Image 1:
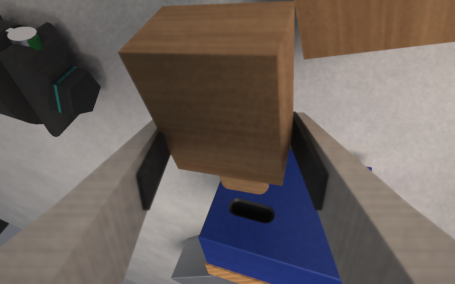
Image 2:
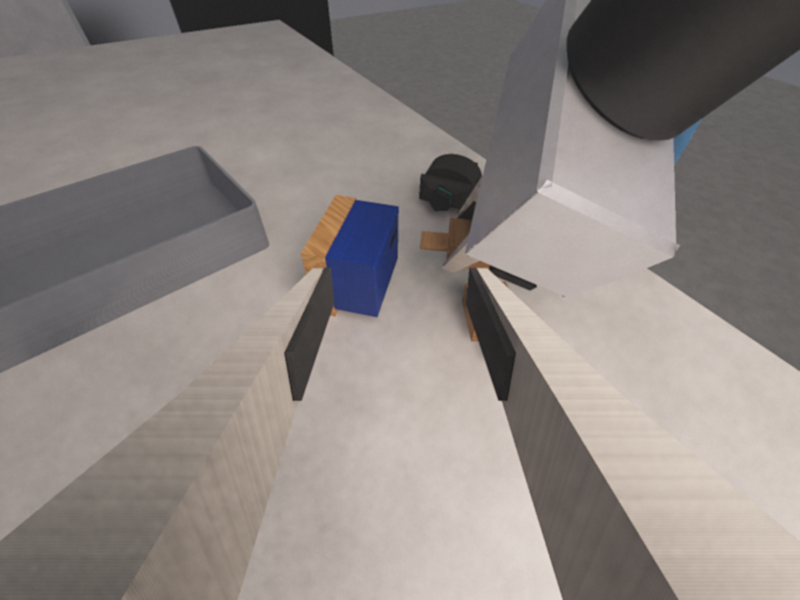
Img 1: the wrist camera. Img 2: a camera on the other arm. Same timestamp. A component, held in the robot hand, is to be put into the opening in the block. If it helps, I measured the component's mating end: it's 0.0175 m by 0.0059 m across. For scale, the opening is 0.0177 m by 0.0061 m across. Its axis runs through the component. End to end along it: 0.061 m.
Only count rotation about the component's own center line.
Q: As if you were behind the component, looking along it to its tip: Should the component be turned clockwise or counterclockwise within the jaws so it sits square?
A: Counterclockwise
